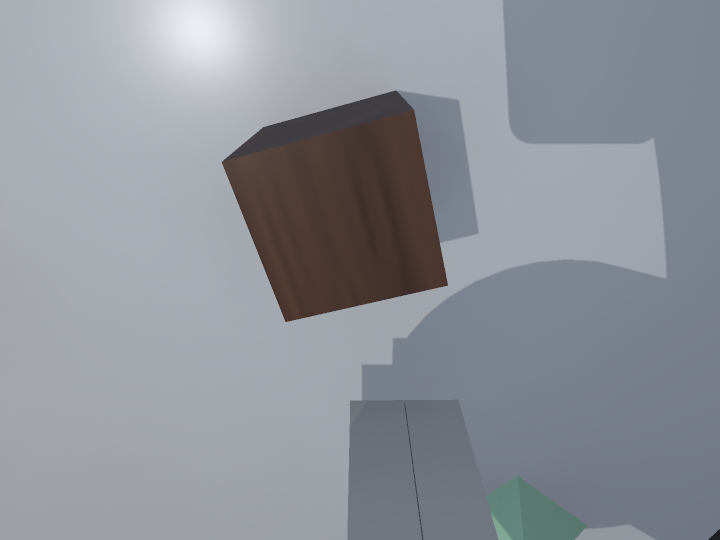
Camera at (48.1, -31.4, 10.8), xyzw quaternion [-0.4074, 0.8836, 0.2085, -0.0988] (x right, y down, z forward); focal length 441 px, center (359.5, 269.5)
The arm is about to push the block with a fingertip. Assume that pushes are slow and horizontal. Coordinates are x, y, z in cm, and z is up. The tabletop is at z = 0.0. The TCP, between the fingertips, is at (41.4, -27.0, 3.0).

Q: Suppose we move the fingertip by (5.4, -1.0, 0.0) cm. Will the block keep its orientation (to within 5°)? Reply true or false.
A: false

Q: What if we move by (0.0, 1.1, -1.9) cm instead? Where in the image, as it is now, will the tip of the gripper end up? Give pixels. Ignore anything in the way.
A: (365, 386)

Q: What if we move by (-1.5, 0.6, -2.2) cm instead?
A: (410, 401)

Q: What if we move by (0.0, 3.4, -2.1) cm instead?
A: (307, 420)
